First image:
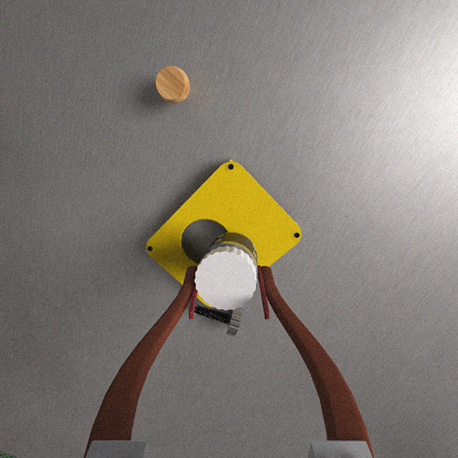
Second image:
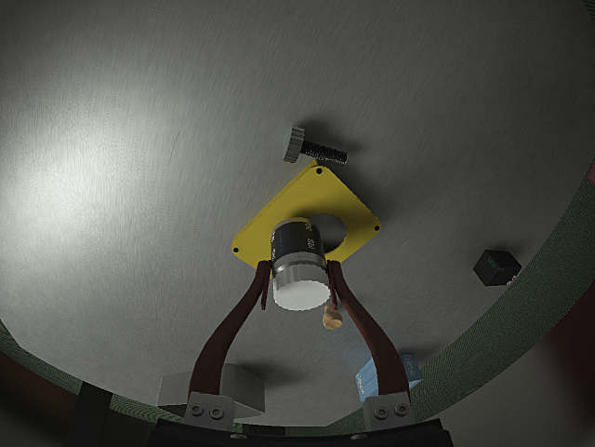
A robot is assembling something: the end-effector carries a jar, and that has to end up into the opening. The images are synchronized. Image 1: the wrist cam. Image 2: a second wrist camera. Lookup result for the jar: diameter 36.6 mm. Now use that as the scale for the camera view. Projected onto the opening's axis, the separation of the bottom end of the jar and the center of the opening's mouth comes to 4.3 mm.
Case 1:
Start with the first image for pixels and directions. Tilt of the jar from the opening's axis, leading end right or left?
Right

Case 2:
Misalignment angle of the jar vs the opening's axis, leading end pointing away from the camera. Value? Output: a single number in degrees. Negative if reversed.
8

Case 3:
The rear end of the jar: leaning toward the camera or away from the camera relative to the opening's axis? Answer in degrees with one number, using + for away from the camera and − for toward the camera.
-8
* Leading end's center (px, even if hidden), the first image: (232, 254)
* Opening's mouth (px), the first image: (205, 244)
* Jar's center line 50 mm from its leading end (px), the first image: (226, 278)
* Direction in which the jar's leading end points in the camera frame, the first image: [0.09, -0.18, 0.98]
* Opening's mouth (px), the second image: (322, 236)
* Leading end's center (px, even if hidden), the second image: (295, 234)
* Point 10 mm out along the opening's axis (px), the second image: (324, 243)
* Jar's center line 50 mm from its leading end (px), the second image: (301, 290)
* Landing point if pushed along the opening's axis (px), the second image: (294, 230)
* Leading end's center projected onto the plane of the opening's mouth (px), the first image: (233, 252)
